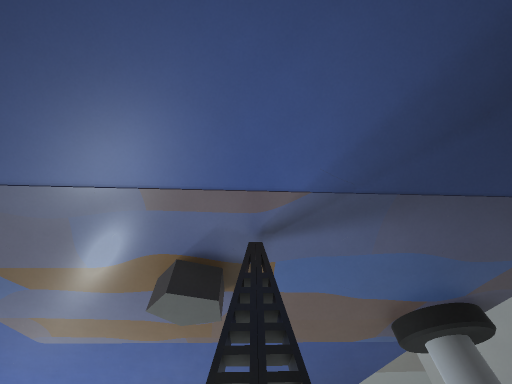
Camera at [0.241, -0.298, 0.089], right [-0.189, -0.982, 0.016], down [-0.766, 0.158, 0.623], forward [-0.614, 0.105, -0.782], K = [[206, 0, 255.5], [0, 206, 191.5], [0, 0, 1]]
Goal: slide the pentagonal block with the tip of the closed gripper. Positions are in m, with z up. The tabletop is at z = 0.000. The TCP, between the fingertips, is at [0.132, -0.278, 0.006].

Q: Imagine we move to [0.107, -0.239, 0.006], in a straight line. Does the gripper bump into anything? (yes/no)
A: yes
